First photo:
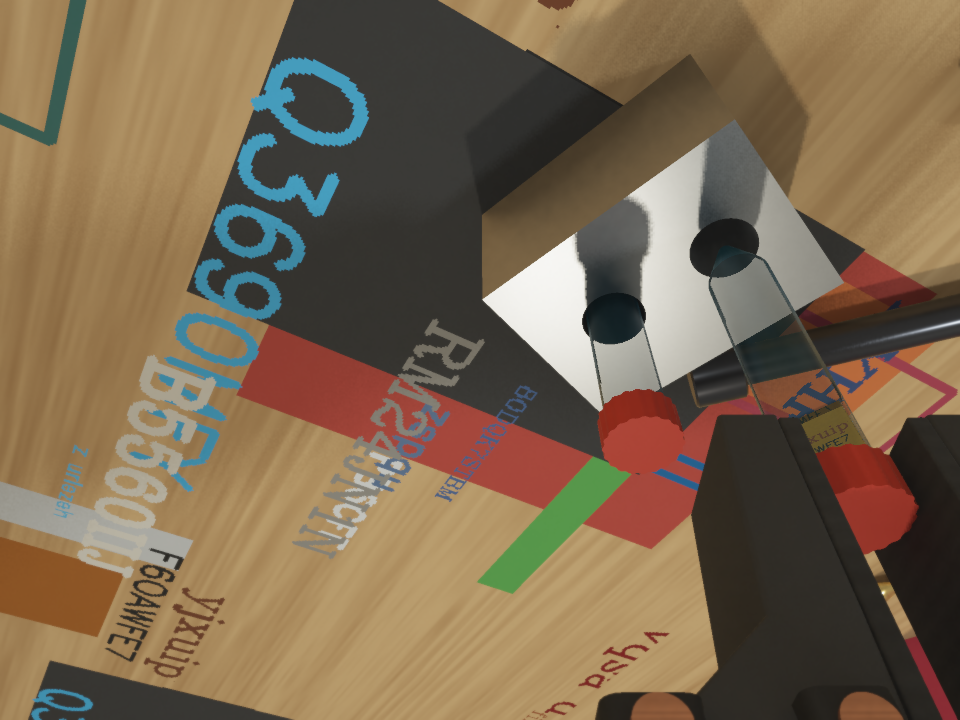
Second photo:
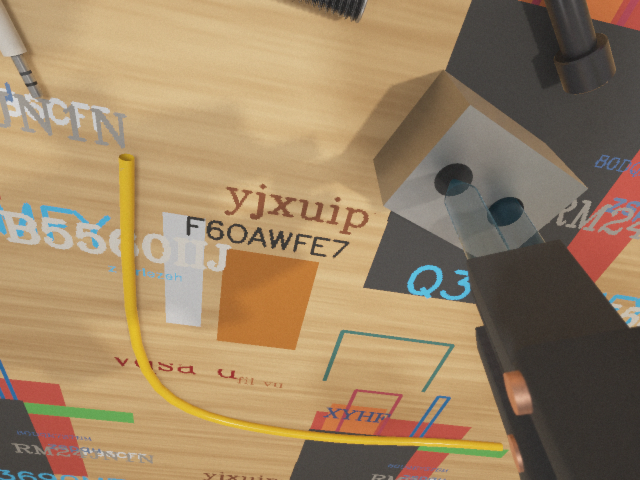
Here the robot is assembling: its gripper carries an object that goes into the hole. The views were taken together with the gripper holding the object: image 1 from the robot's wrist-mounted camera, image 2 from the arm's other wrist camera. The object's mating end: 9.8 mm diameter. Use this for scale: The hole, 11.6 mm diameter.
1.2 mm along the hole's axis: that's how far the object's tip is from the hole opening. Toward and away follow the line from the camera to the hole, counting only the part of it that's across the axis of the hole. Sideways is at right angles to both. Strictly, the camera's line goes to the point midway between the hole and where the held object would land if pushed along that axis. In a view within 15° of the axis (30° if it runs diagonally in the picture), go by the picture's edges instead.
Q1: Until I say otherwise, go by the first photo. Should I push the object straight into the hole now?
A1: Yes. It's lined up and straight, so slide it straight in.
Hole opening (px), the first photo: (724, 248)
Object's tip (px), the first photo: (725, 251)
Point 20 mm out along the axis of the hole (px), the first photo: (757, 317)
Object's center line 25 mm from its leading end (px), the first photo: (769, 341)
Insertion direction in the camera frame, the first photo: [0.00, -0.63, 0.78]
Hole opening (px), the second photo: (453, 180)
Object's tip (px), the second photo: (453, 182)
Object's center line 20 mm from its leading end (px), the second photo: (472, 221)
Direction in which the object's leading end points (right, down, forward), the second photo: [0.00, -0.63, 0.78]
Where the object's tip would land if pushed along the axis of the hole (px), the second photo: (453, 180)
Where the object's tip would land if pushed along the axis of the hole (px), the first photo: (723, 248)
